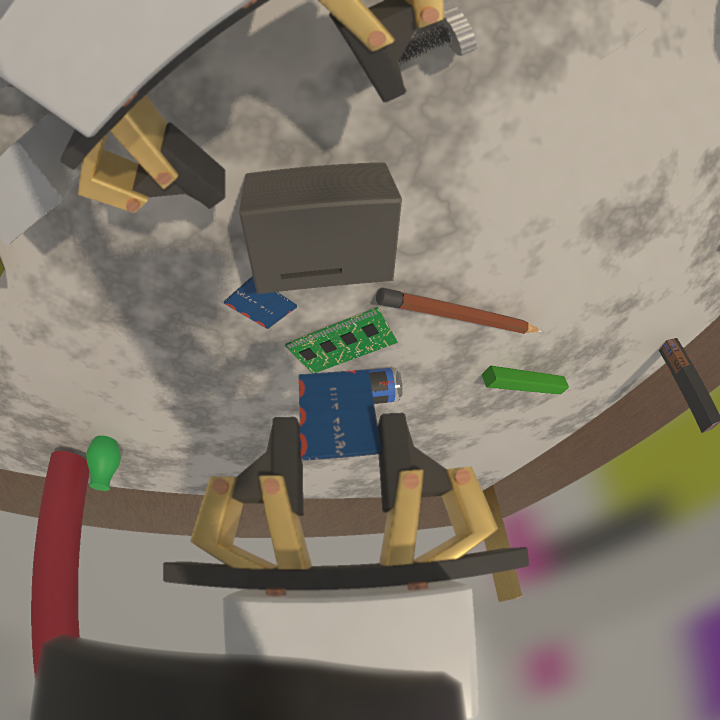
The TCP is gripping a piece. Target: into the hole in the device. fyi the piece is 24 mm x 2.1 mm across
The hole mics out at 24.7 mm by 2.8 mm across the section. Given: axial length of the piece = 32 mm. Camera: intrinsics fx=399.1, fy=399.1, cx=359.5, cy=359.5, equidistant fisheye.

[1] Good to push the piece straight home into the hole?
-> No. Tilt the piece's back end 5° farther from the camera, pivoting on its leading end. Move the piece 3.9 mm left and 6.9 mm closer to the camera. Then slide it straight in.
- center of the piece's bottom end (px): (333,373)
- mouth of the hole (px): (311,273)
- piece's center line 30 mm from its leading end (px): (341,450)
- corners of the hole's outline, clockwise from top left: (280,274), (342,268), (342,273), (281,279)
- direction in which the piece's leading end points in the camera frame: [-0.11, -0.75, 0.65]
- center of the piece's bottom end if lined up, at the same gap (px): (320,363)
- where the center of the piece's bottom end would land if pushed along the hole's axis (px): (322,284)
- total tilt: 5°
